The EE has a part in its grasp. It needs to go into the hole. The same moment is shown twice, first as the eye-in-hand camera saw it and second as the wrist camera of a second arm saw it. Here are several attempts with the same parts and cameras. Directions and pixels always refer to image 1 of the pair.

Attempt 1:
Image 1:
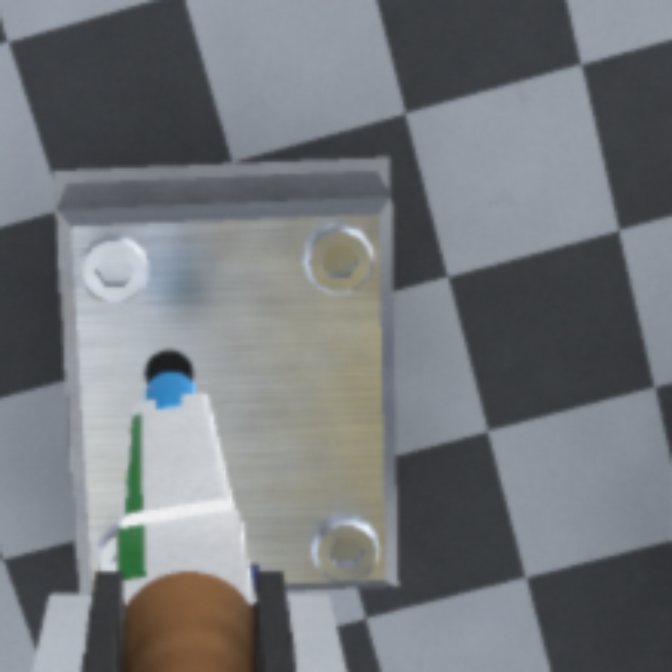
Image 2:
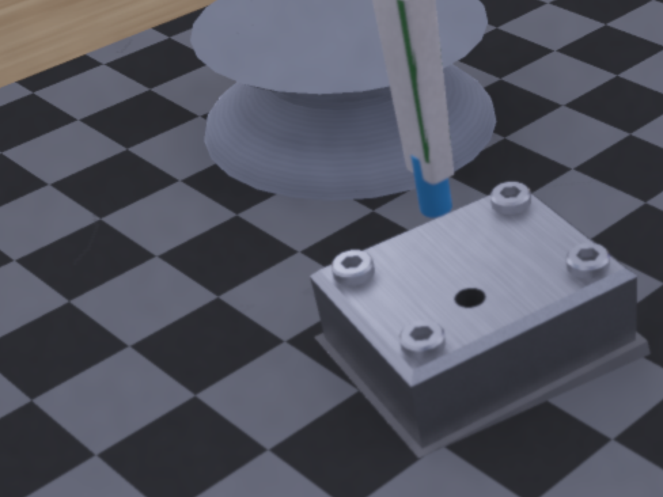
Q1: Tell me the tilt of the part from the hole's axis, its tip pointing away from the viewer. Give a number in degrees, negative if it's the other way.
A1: 0.6

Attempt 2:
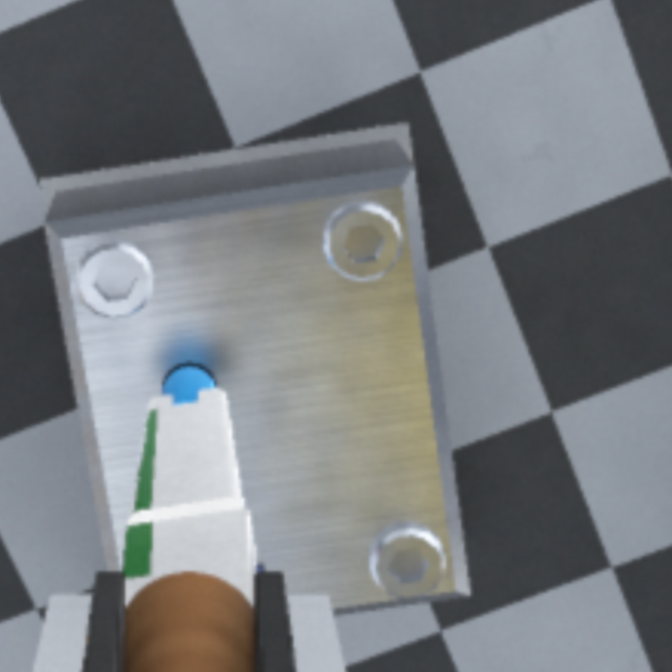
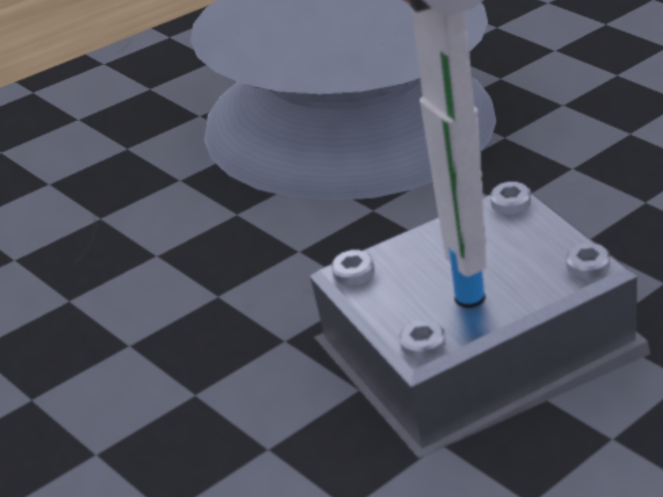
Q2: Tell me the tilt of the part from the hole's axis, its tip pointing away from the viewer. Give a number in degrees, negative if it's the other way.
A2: 0.0

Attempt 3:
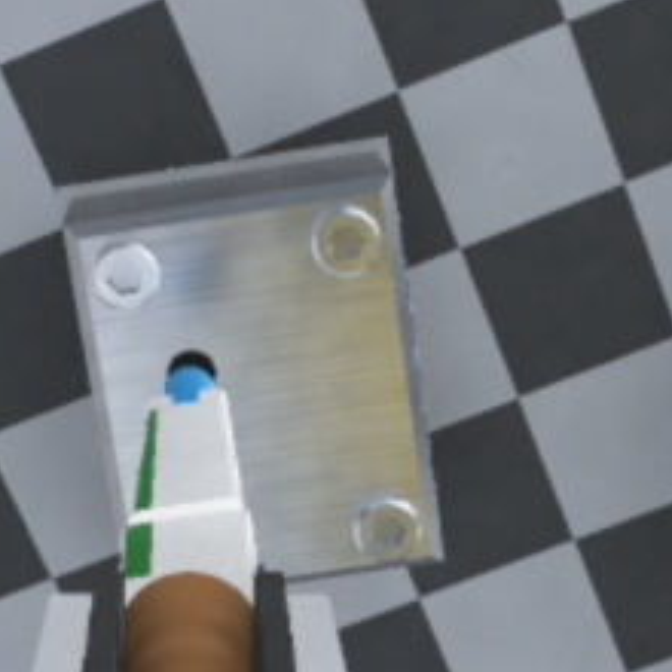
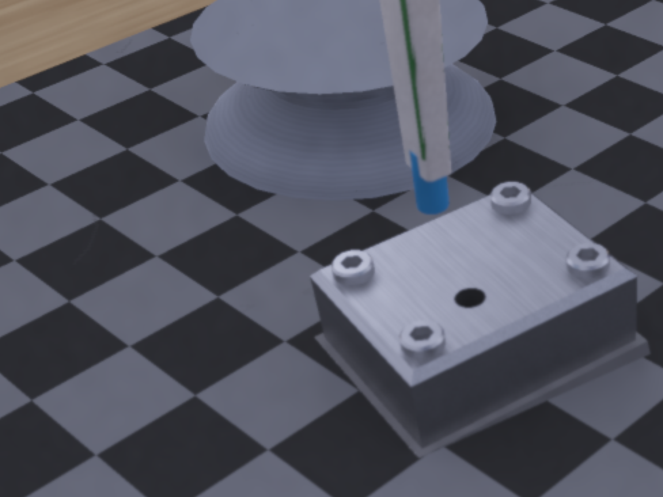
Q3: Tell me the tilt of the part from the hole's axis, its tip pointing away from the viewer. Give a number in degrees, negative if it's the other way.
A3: -0.8

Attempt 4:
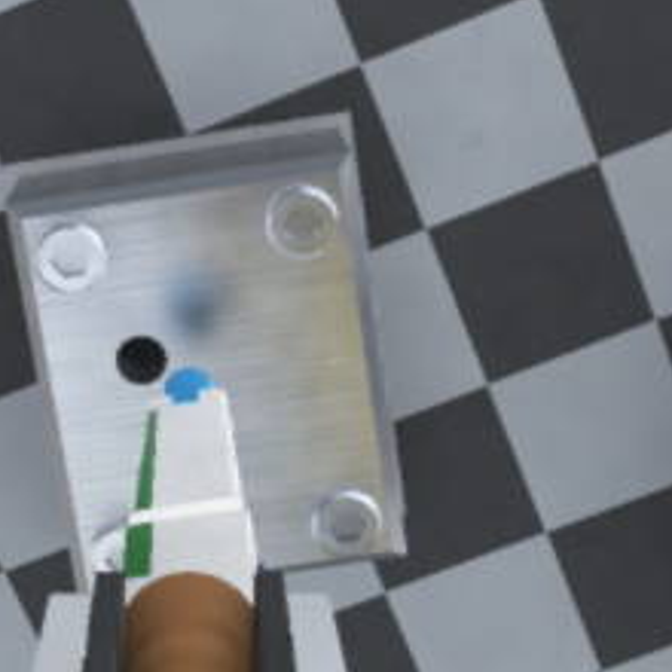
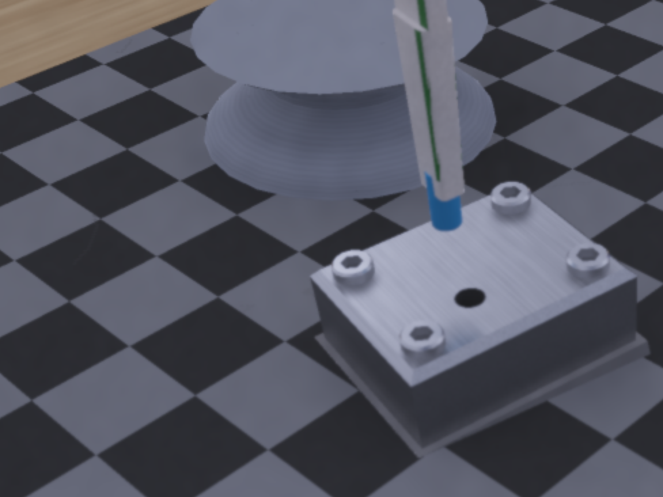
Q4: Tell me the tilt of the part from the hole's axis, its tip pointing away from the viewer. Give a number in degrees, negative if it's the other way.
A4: 0.0

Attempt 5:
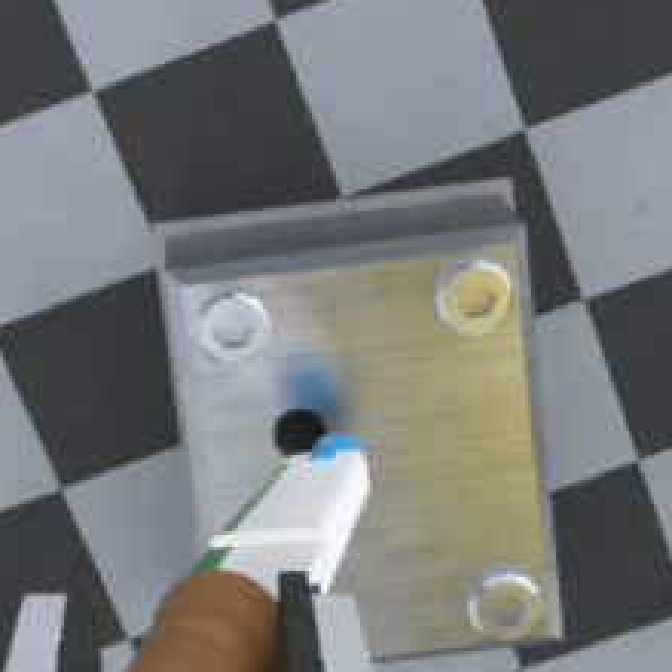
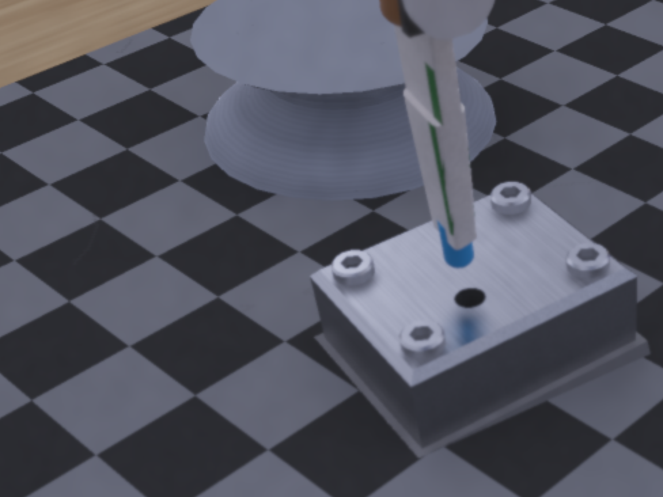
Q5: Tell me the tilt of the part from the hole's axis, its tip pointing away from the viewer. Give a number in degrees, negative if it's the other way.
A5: 9.7

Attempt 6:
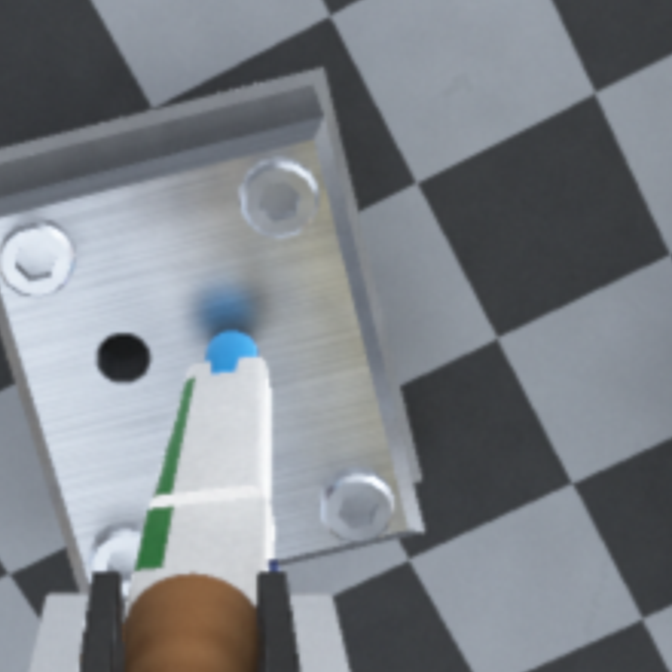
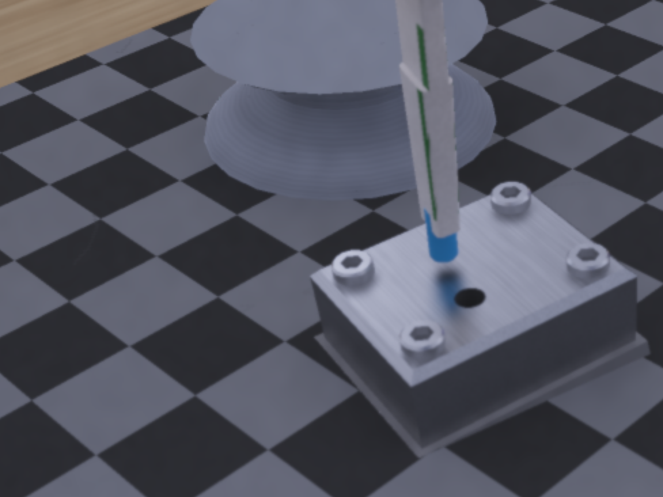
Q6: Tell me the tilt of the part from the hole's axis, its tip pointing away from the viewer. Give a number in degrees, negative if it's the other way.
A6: -0.3
